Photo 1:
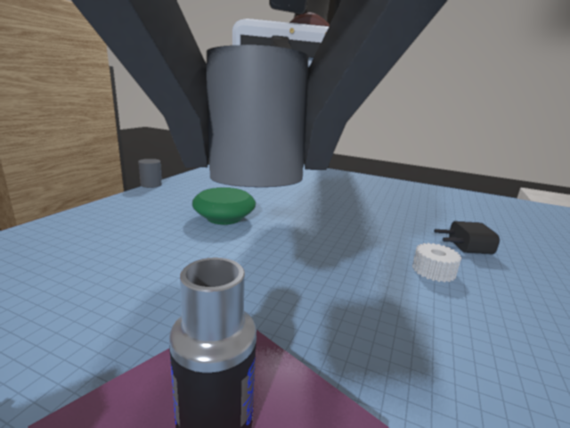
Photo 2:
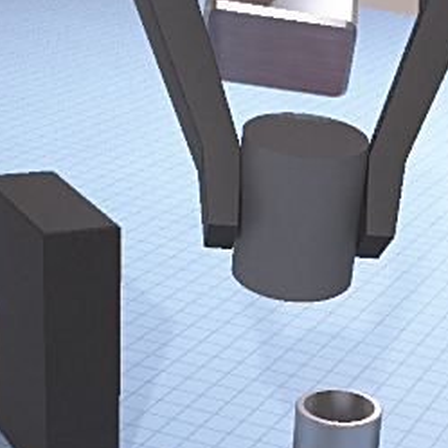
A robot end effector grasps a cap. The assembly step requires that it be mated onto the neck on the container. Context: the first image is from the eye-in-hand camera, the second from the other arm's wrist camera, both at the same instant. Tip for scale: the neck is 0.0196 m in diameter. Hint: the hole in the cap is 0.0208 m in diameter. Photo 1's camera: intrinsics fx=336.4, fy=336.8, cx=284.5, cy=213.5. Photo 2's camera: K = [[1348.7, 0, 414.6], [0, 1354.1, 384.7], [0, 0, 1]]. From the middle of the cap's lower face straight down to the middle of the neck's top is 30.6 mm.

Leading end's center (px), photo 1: [256, 178]
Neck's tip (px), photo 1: [212, 272]
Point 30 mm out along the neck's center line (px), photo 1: [211, 178]
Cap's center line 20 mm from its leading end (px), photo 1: [257, 102]
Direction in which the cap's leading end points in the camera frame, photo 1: [-0.03, 0.96, 0.28]
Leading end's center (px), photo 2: [291, 275]
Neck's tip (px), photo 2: [339, 406]
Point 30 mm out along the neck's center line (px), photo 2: [349, 280]
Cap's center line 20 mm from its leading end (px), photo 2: [300, 187]
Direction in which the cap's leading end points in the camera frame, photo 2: [-0.14, 0.86, 0.50]
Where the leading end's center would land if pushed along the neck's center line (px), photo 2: [283, 404]
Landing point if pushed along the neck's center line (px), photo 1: [253, 273]
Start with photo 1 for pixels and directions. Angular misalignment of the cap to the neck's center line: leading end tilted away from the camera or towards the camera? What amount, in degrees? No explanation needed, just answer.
5° towards
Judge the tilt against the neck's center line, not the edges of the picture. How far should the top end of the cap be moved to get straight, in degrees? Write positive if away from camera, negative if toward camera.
-5°
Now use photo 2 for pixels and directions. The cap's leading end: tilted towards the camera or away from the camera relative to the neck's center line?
Away
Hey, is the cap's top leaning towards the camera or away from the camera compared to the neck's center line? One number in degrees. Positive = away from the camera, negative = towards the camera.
-5
